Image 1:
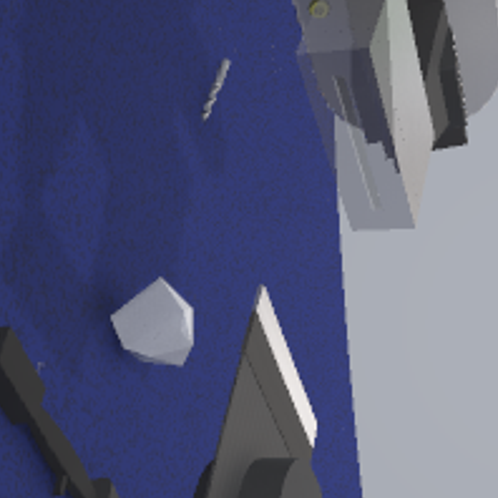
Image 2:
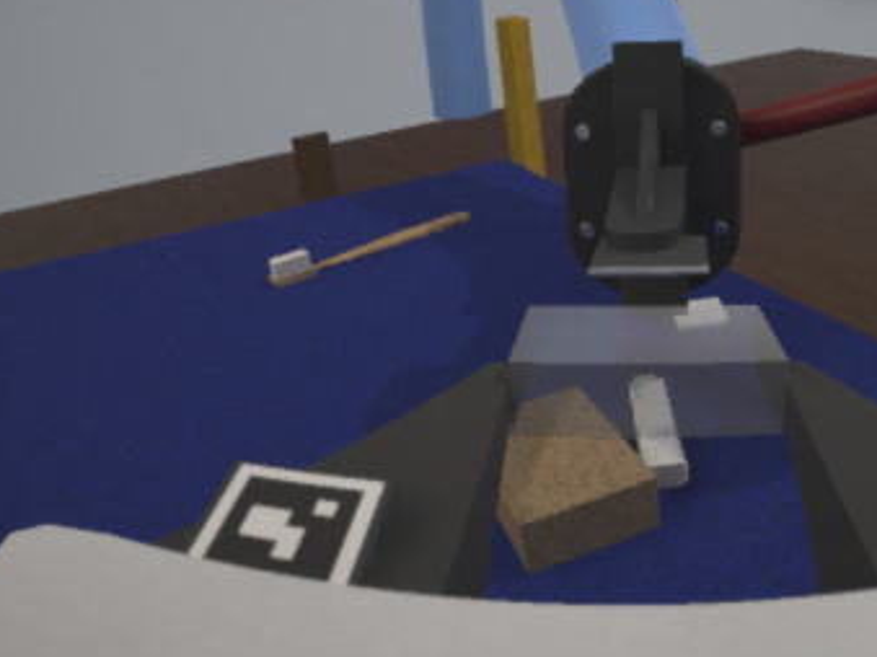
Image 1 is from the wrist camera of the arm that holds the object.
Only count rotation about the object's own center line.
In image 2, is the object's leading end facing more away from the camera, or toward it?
Toward

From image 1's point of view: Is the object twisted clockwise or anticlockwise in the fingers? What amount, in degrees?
0°
